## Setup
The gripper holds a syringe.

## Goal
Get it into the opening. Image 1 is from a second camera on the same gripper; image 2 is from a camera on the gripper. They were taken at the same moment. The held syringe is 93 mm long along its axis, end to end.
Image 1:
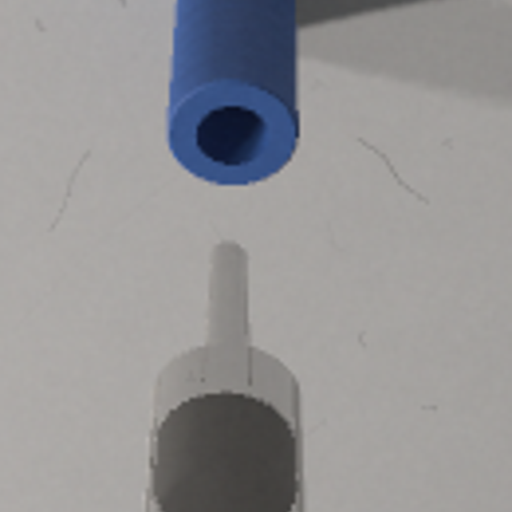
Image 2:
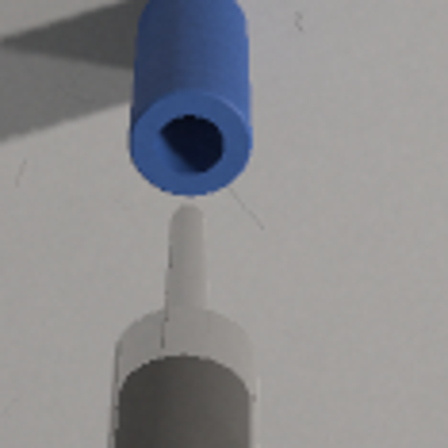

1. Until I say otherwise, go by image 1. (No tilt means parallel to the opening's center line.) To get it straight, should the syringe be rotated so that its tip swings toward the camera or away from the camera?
Toward the camera
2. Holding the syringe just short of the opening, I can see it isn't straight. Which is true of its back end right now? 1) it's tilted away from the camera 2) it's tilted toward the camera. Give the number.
2
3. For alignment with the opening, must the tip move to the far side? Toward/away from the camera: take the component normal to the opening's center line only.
No
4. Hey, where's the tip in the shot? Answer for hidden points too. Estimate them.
(228, 256)
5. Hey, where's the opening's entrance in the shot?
(232, 135)
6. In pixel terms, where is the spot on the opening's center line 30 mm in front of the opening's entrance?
(228, 308)
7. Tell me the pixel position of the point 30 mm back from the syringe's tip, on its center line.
(225, 441)
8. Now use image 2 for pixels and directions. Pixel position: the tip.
(188, 218)
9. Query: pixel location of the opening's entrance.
(190, 145)
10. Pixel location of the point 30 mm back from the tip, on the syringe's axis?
(184, 400)
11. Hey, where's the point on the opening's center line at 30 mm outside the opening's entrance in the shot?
(187, 282)
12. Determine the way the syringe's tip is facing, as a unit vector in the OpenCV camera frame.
[0.05, -0.61, 0.79]
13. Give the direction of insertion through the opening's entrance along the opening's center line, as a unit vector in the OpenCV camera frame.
[0.05, -0.54, 0.84]
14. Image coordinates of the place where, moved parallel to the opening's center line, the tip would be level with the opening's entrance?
(190, 133)
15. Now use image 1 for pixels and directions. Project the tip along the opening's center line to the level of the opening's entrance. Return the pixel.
(231, 147)
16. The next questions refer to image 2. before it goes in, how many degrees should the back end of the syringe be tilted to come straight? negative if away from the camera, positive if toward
+4.6°
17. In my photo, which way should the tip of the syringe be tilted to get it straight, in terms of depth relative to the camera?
Away from the camera
